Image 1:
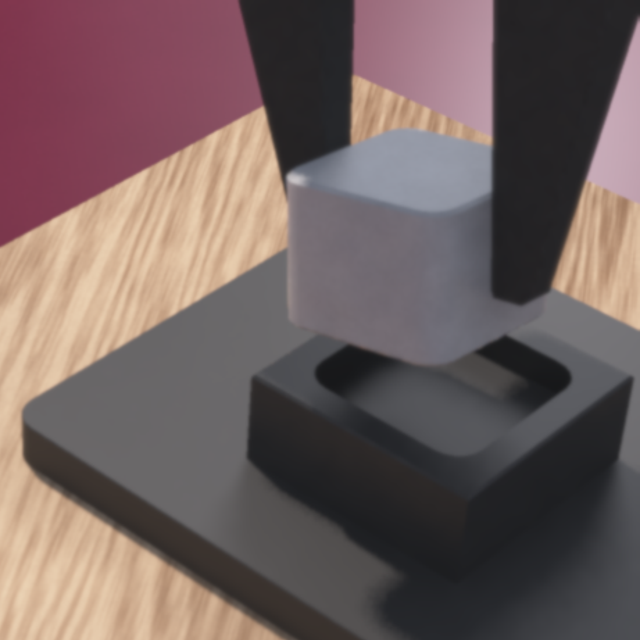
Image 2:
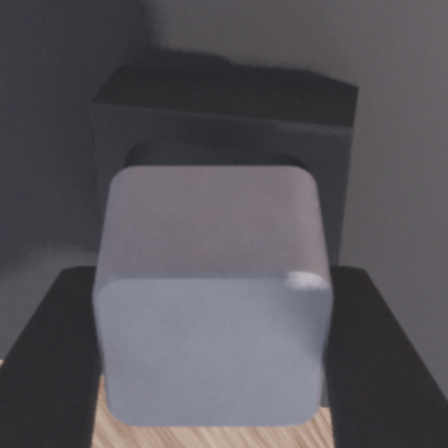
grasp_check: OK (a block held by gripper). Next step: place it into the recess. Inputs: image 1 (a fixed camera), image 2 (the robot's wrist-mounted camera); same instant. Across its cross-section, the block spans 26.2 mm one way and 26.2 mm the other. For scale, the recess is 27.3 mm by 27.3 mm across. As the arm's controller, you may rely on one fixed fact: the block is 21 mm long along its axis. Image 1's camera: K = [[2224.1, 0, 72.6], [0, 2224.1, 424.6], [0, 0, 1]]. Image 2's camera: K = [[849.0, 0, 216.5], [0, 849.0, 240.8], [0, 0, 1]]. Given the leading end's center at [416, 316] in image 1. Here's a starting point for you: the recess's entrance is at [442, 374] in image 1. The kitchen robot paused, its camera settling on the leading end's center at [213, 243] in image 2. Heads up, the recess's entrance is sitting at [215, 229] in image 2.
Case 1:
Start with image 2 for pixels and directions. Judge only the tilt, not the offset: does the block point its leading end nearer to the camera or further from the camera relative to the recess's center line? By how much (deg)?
4° nearer

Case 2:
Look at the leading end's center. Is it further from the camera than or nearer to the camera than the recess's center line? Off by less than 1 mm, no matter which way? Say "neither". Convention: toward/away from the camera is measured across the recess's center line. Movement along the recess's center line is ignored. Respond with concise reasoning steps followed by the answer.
Image 2: leading end at [213, 243], recess at [215, 229]
Image 1: leading end at [416, 316], recess at [442, 374]
Let g be the gap along the axis, d the offset away from image 2's camera, and s the offset to the right in image 2
s ≈ 0.4 mm
In image 2 it looks 1.9 mm out along the axis: 0.56 g + 0.83 d = 1.9
In image 1 it looks 7.3 mm out along the axis: 0.8 g + 0.38 d + 0.45 s = 7.3
Solving: g = 11.5 mm, d = -5.5 mm
=> Nearer

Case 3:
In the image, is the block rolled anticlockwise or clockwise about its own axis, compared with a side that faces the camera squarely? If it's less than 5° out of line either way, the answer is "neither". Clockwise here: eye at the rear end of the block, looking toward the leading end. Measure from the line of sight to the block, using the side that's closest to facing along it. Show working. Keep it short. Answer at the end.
Across its leading end, its midline runs from [120, 243] to [307, 243]
Square to the camera, that would run from [120, 243] to [307, 244]
So it's rolled about 0°
=> neither

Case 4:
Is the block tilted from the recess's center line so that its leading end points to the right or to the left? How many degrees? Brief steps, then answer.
Leading end at [213, 243]
20 mm back along its center line: [213, 355]
If it were straight, that would be at [179, 337]
The difference has a component of 37.9 px to the right
At about 8.67 px/mm, that's 37.9 / 8.67 = 4.4 mm
Its rear end leans asin(4.4 / 20) = 13° that way, so its leading end points to the left
=> 13° left

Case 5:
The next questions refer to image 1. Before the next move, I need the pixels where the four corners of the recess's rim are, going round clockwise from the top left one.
[300, 374], [426, 293], [585, 375], [461, 465]

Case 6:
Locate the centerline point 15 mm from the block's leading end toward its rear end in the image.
[418, 208]

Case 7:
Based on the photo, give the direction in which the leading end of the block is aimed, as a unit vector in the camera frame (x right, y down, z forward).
[0.05, 0.90, 0.43]

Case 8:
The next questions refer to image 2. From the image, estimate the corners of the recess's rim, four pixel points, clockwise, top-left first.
[123, 137], [314, 157], [301, 314], [130, 291]

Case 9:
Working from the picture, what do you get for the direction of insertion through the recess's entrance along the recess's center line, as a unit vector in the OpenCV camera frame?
[0.19, -0.53, 0.82]

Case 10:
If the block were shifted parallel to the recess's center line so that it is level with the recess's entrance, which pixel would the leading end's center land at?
[228, 202]

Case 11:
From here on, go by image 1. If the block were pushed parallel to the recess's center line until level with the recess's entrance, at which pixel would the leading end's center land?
[409, 384]
